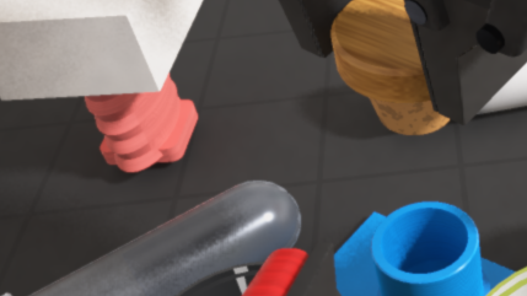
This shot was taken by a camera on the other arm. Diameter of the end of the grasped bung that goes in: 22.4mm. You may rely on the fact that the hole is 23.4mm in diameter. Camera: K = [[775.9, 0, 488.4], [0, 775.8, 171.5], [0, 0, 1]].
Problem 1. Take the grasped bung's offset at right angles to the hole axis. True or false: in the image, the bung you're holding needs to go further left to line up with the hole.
True
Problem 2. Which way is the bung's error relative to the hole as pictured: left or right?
Right
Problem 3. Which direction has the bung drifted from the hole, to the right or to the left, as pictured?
It has drifted to the right.
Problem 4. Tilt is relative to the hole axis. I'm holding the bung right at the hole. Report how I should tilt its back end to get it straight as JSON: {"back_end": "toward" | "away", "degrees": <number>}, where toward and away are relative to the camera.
{"back_end": "away", "degrees": 4}
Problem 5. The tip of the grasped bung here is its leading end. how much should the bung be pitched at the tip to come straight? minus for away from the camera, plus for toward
+4°
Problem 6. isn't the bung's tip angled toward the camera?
no
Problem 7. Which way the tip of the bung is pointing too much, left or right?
It points too much to the left.
